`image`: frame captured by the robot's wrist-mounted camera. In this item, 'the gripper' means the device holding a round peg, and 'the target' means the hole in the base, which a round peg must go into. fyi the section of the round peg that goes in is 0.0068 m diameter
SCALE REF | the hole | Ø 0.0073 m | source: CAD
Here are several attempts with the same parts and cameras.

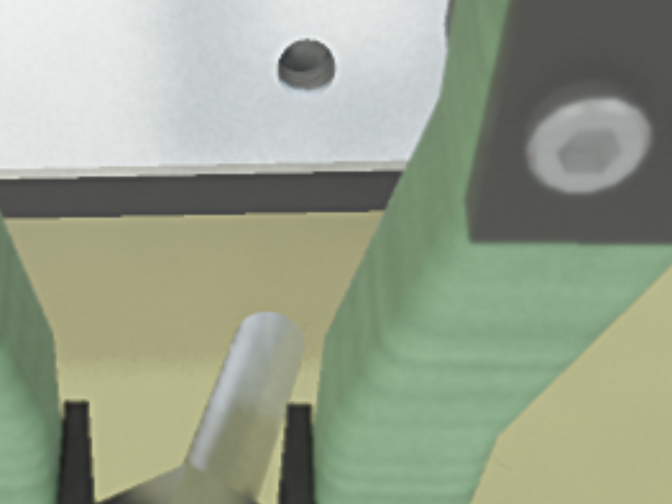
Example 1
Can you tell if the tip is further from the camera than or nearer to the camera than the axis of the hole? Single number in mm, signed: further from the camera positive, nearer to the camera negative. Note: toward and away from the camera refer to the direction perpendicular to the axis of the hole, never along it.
+7.9
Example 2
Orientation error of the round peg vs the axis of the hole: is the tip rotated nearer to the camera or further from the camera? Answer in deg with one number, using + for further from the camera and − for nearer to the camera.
-2
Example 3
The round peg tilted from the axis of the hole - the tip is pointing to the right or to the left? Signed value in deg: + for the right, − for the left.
+12

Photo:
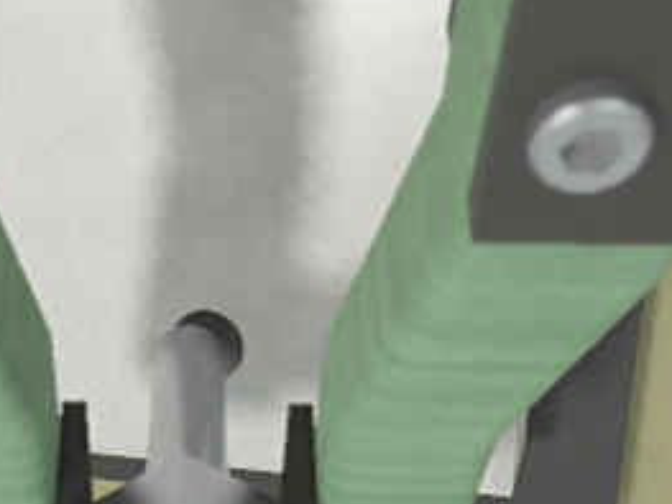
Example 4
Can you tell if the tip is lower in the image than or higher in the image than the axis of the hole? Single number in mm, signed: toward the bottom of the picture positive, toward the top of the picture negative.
+0.7
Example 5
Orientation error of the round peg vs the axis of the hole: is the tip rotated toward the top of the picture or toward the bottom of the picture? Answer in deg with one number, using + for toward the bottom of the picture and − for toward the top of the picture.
-1
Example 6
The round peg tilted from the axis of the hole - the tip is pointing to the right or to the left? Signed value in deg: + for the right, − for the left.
-15

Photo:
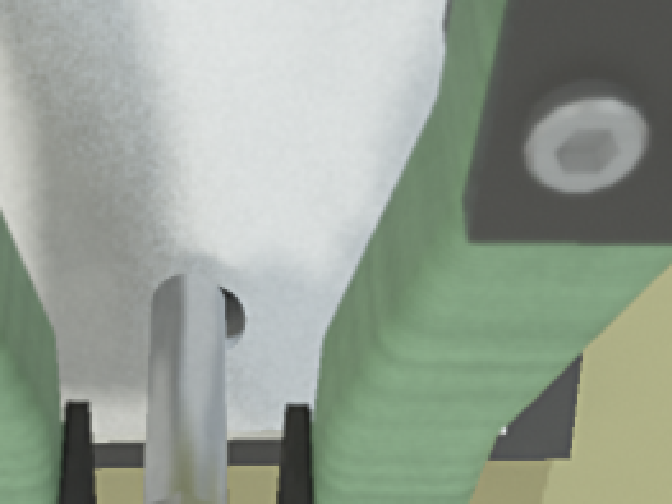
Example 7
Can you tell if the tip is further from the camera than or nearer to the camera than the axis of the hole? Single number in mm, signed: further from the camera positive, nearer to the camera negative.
-3.2
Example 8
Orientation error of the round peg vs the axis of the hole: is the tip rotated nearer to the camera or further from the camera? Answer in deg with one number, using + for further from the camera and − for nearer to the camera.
-12
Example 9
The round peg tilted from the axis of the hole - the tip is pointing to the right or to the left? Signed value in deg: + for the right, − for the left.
0

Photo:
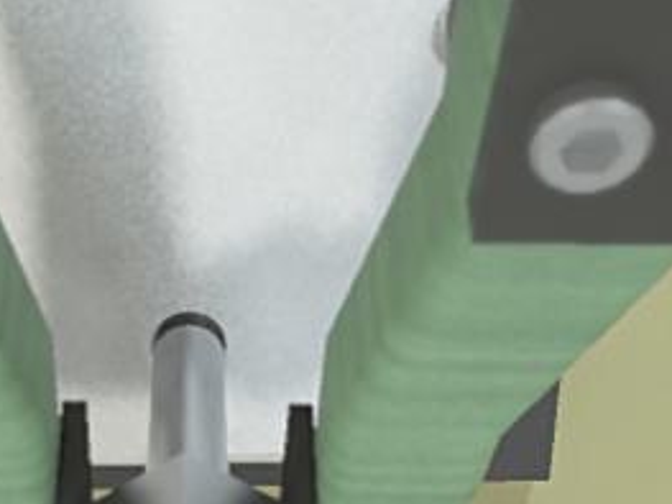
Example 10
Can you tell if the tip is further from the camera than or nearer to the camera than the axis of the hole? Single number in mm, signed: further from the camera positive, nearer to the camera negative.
0.0
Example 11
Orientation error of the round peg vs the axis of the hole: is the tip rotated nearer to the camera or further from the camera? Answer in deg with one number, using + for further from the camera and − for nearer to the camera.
0
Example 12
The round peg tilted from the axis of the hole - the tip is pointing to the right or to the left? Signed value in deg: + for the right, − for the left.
0

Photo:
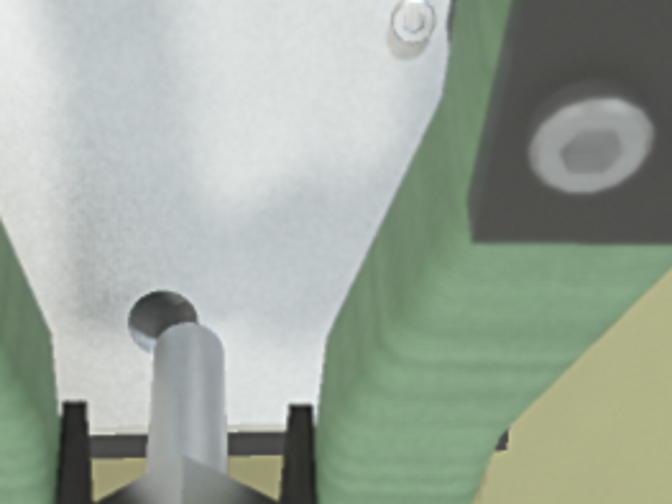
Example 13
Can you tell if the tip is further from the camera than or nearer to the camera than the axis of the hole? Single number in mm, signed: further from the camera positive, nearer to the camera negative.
-2.7
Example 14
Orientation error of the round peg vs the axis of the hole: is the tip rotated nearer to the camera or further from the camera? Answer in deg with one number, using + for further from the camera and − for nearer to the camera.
0
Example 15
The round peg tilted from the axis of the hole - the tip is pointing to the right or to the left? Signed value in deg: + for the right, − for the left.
0

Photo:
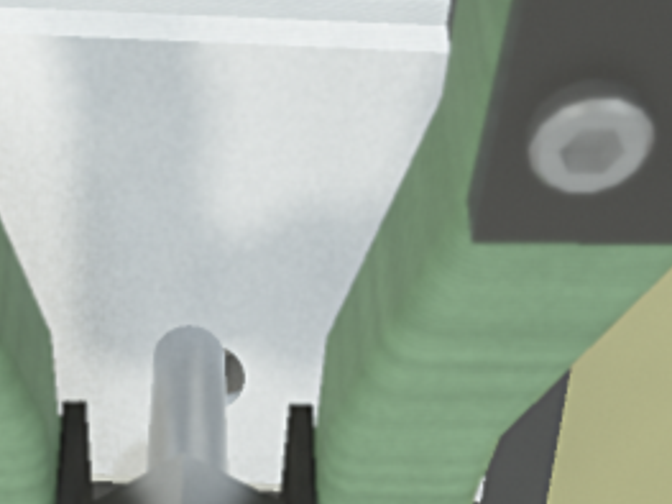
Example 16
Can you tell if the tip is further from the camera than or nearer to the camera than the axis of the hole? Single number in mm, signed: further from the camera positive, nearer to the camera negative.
-6.1
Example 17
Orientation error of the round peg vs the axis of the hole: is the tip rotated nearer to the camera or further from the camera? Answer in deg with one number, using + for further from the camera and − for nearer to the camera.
0
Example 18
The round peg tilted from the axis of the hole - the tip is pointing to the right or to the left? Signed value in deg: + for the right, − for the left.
-2

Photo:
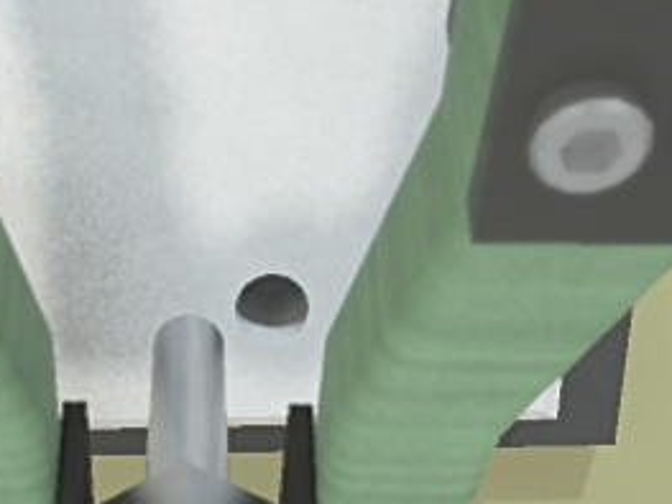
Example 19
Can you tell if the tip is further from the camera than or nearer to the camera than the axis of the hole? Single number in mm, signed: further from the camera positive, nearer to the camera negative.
0.0
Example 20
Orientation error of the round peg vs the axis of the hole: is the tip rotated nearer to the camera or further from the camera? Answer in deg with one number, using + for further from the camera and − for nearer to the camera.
-2
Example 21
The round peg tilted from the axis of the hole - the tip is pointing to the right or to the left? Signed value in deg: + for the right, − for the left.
0

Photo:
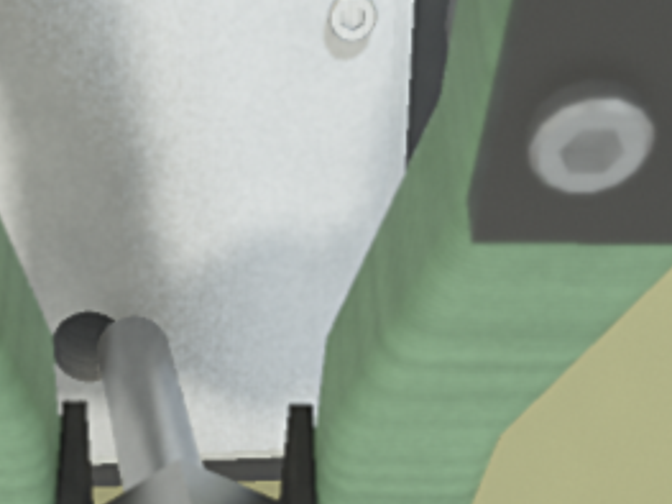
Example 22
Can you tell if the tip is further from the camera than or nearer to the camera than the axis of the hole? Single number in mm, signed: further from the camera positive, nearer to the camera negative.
-0.4
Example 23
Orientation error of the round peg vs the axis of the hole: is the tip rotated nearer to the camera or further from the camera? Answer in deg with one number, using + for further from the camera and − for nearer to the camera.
-1
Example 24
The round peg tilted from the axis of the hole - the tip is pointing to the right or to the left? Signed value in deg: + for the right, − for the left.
-6
